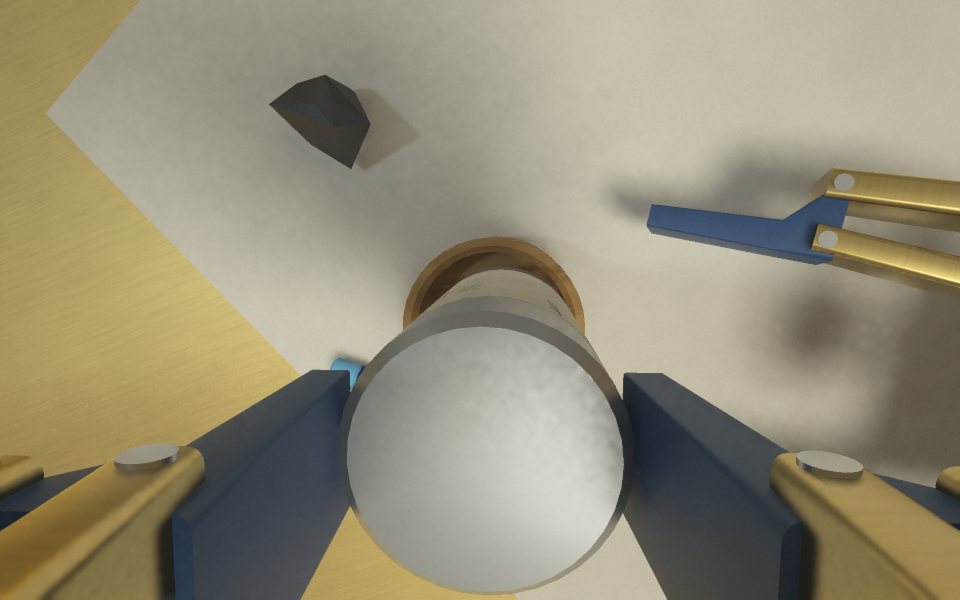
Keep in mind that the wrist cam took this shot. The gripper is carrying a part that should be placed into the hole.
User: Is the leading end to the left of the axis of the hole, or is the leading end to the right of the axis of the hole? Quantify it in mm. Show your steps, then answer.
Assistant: Leading end at [502, 335], hole at [492, 329]
Gap along the axis ≈ 5.1 mm
Pushed straight in, it lands at [503, 333]
Its miss has a component of 11.0 px to the right
Scale that way ≈ 3.05 px/mm
Offset = 11.0 / 3.05 = 3.6 mm
Answer: 3.6 mm right
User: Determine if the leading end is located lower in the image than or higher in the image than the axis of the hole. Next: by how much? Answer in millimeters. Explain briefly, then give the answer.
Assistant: Leading end at [502, 335], hole at [492, 329]
Gap along the axis ≈ 5.1 mm
Pushed straight in, it lands at [503, 333]
Its miss has a component of 3.6 px toward the bottom of the picture
Scale that way ≈ 3.01 px/mm
Offset = 3.6 / 3.01 = 1.2 mm
Answer: 1.2 mm lower
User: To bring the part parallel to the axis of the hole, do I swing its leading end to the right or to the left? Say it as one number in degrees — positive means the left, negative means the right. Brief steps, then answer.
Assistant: Leading end at [502, 335]
50 mm back along its center line: [496, 377]
If it were straight, that would be at [494, 375]
The difference has a component of 2.3 px to the right
At about 4.34 px/mm, that's 2.3 / 4.34 = 0.5 mm
Its rear end leans asin(0.5 / 50) = 1° that way, so its leading end points to the left
Answer: -1
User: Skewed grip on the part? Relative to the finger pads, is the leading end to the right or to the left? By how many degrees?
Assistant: 3 deg right
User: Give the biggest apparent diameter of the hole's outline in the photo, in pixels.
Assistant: 154
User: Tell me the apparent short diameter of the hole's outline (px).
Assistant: 151
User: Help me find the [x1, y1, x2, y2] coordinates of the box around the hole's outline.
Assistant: [417, 252, 570, 403]
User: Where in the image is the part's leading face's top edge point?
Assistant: [503, 272]
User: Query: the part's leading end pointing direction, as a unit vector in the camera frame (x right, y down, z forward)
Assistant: [0.07, -0.13, 0.99]
